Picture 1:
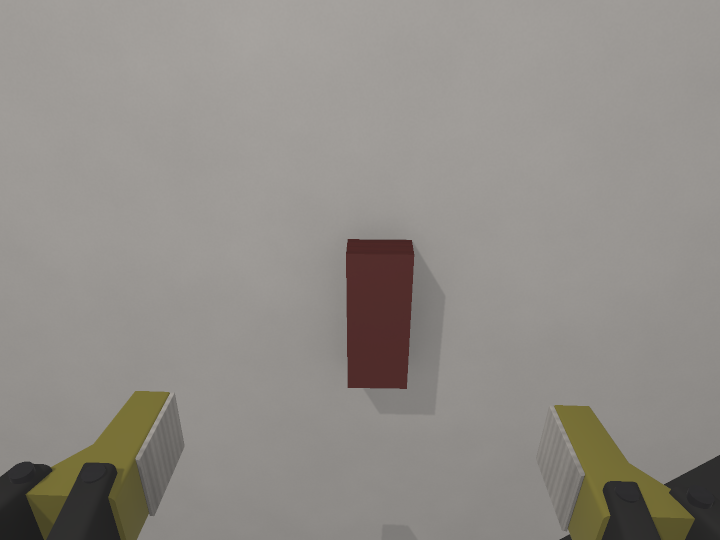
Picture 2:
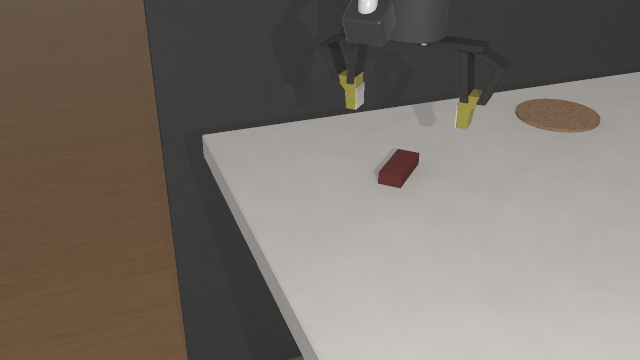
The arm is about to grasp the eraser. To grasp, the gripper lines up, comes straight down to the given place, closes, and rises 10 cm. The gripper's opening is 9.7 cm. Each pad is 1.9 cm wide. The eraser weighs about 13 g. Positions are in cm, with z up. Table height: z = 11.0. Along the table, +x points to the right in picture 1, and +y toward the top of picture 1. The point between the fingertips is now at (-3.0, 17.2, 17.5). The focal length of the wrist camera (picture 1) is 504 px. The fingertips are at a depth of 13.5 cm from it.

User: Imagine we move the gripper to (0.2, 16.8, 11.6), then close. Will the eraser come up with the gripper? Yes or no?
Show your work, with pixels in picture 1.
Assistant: Open fingertips: (321, 316) and (580, 324)
Their height above the table: 0.6 cm
Way in: clear.
The fingers overlap it by 0.7 cm from their tips.
Width at the pads: 2.2 cm
Once gripped, the pads press on it head-on.
Weight: about 13 g
Center of mass: (378, 316), 0.1 cm horizontally from the middle of where it's gripped
The pads can hold that.
Answer: Yes

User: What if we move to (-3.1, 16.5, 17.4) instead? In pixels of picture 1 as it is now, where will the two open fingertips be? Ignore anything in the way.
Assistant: (182, 434) and (532, 446)

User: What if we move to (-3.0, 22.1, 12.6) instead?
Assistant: (208, 187) and (520, 196)

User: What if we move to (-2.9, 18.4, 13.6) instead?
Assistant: (220, 304) and (517, 313)

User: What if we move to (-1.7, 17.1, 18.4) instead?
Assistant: (222, 446) and (606, 459)

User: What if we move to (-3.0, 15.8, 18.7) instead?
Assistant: (172, 494) and (547, 508)

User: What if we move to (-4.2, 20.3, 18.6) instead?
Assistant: (91, 346) and (528, 361)
